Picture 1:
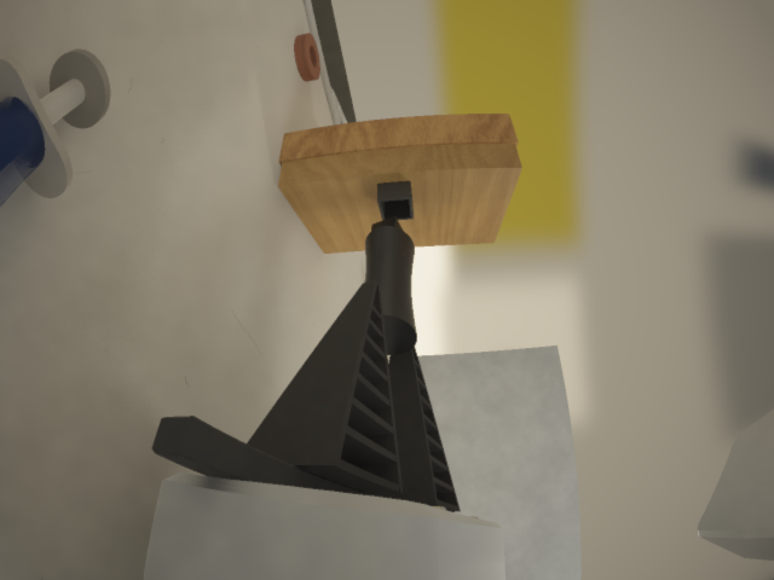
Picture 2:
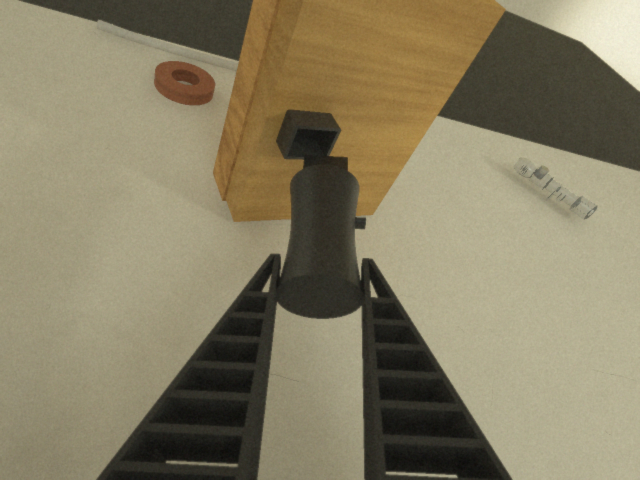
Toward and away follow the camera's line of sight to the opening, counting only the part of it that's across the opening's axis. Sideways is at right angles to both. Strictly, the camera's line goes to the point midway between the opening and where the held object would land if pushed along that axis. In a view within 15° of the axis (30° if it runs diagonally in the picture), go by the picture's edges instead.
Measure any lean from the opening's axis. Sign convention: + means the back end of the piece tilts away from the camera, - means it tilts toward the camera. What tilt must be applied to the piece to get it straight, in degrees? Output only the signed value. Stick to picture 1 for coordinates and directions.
+25

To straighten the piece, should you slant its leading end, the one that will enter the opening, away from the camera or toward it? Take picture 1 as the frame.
toward

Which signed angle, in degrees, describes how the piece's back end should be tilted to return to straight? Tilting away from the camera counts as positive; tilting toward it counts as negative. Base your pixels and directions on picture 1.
+25°

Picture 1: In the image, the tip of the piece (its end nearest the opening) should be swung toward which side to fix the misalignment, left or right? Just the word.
left

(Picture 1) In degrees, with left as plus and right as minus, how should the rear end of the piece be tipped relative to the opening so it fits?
-2°

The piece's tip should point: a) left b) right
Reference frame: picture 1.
a

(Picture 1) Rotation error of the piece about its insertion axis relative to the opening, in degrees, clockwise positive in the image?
-19

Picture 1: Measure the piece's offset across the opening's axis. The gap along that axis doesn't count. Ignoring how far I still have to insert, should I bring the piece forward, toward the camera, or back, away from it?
I should bring it forward.

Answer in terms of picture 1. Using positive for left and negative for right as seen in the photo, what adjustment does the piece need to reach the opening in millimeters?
-2.9 mm

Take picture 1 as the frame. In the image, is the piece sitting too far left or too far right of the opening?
Left
